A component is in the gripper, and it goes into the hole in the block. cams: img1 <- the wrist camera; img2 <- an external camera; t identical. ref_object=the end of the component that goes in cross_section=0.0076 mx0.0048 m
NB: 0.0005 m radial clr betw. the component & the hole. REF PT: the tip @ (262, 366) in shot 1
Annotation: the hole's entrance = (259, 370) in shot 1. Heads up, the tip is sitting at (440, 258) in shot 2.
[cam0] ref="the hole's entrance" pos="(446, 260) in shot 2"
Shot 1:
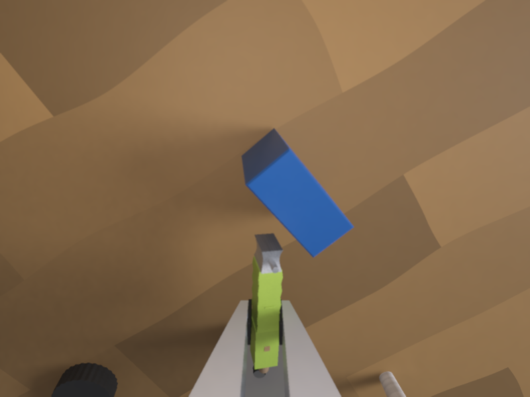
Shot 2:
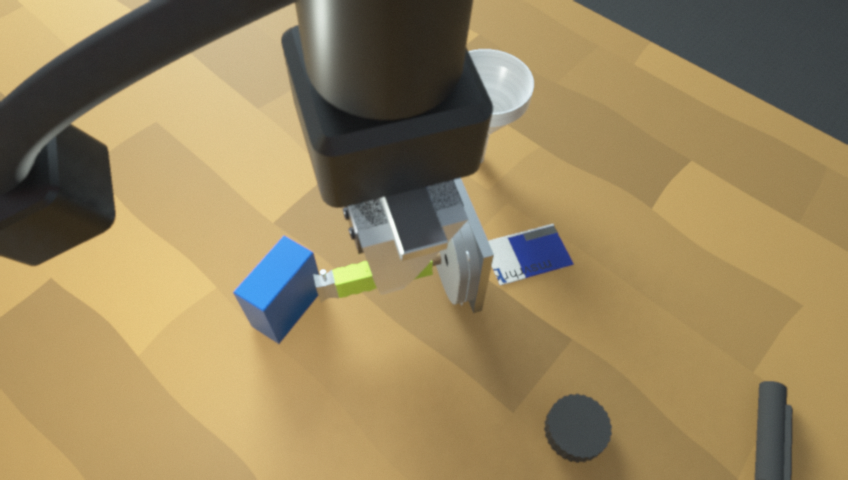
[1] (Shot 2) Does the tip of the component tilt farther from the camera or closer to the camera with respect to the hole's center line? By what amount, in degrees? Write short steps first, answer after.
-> If it were straight, the component would be seen about 79° from end-on
It's seen about 81° from end-on
Its back end leans 81 - 79 = 2° farther from the camera, so its tip points closer to the camera
So: 2 degrees closer
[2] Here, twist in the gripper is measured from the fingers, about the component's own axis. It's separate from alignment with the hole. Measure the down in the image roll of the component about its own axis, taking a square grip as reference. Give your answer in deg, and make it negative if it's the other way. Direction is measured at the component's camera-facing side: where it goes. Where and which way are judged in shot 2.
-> -13
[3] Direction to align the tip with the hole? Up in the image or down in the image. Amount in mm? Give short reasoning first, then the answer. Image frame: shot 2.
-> Tip at (440, 258), hole at (446, 260)
Gap along the axis ≈ 2.9 mm
Pushed straight in, it lands at (445, 256)
Its miss has a component of 3.6 px up in the image
Scale that way ≈ 1.93 px/mm
Offset = 3.6 / 1.93 = 1.9 mm
So: 1.9 mm down
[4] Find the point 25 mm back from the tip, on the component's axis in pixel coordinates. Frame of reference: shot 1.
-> (264, 323)
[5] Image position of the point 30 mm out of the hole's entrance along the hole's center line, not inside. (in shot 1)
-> (259, 318)
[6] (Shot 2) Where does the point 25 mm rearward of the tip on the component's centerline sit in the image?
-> (393, 269)
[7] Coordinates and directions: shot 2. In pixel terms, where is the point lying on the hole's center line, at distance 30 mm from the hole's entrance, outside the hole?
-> (390, 275)
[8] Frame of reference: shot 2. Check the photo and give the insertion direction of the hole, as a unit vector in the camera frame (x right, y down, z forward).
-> [0.95, -0.25, 0.17]
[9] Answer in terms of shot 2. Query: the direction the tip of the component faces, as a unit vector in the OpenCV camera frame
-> [0.96, -0.24, 0.15]
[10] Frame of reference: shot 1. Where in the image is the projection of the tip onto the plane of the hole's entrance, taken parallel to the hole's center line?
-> (262, 371)
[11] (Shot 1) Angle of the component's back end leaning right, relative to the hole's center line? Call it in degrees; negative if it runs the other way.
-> 1
